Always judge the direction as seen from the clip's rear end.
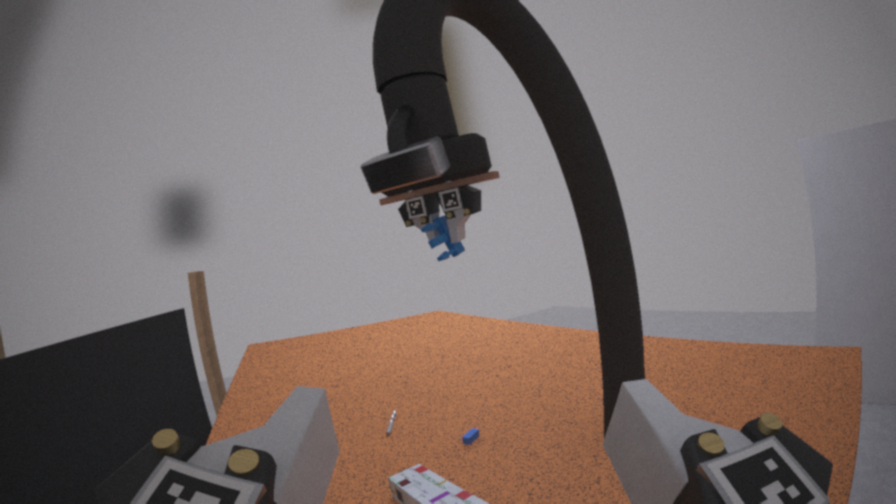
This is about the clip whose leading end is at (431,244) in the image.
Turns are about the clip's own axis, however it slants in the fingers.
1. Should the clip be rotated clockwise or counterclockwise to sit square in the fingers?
Counterclockwise
